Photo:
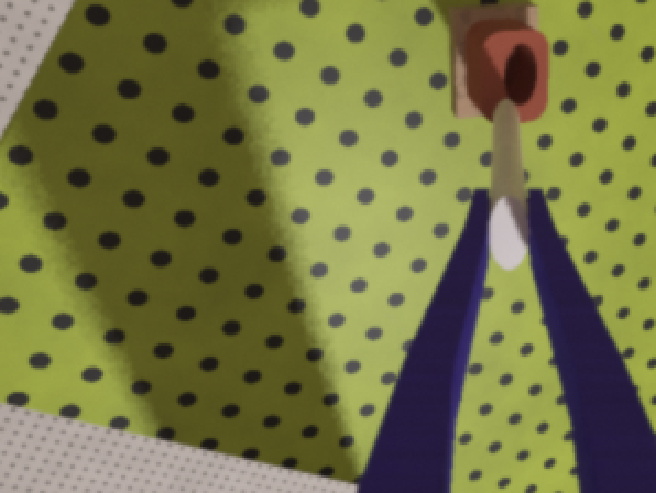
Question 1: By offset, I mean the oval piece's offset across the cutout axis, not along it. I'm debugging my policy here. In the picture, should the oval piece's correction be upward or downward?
Upward
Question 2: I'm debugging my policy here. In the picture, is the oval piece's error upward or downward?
Downward
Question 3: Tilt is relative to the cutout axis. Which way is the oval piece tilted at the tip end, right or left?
Right
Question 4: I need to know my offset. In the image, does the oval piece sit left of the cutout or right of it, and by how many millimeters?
Left of it, 8.0 mm
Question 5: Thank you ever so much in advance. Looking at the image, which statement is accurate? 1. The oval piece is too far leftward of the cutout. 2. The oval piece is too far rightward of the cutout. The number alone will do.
1
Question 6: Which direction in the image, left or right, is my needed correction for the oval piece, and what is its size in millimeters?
Right, 8.0 mm
